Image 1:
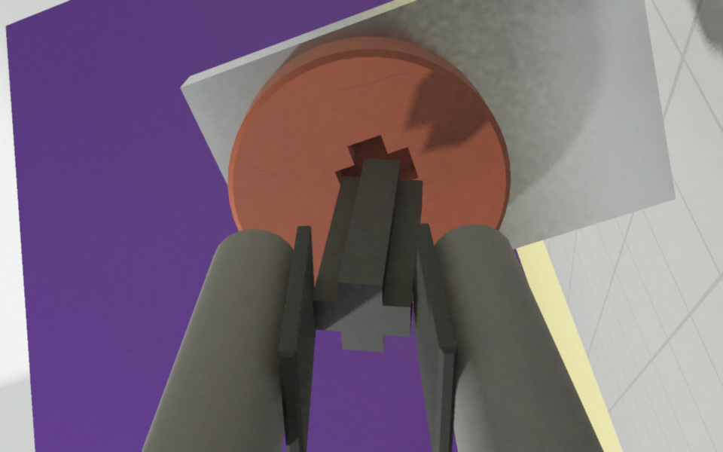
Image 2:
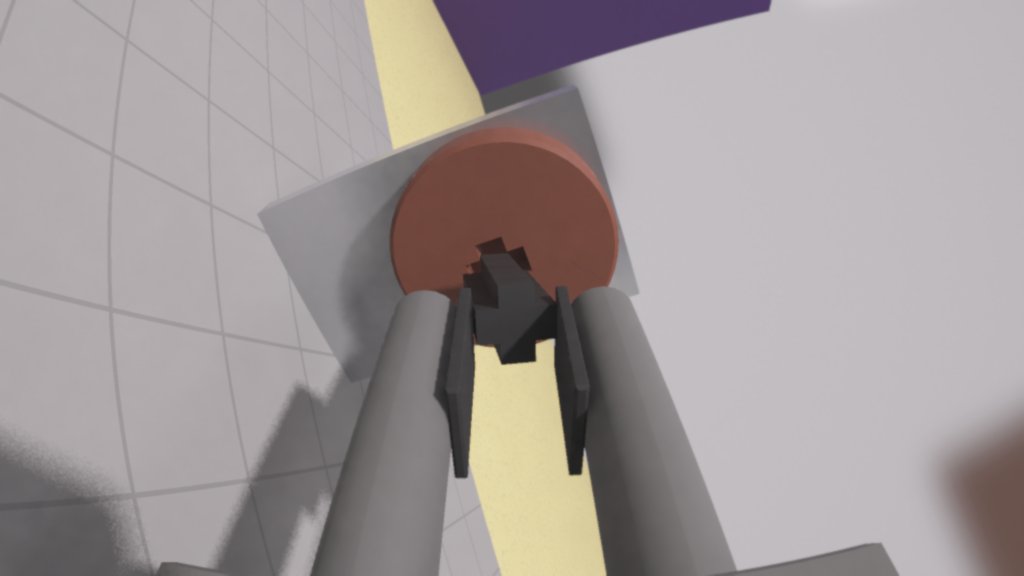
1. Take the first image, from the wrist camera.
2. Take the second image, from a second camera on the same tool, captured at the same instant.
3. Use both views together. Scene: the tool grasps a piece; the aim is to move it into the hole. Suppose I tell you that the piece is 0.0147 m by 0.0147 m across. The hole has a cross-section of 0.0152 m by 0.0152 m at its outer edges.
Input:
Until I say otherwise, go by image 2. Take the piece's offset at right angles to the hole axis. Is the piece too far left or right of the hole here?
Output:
left
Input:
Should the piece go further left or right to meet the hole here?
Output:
right
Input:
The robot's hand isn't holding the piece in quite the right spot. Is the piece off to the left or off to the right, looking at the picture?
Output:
It's off to the left.
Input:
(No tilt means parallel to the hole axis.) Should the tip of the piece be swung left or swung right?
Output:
It should be swung right.
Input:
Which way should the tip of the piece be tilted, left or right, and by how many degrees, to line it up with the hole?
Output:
Right, 7.7 degrees
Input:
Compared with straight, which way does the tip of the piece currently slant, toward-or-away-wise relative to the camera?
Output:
Away from the camera
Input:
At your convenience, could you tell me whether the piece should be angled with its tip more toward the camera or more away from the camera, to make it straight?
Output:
Toward
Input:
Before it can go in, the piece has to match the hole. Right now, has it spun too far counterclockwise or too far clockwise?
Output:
clockwise
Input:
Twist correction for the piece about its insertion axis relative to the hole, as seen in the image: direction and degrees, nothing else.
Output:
counterclockwise 18.7°
